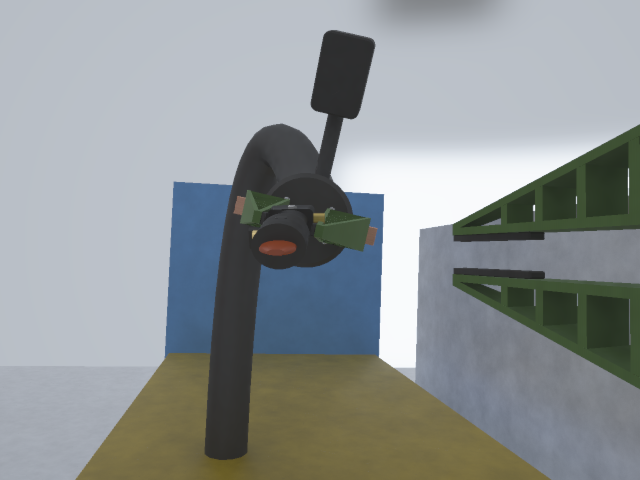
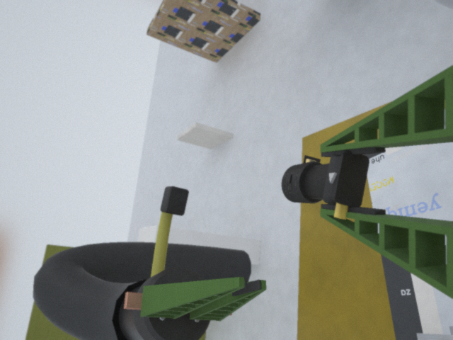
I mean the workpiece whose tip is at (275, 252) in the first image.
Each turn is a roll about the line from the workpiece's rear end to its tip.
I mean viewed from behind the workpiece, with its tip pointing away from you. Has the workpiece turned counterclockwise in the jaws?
No
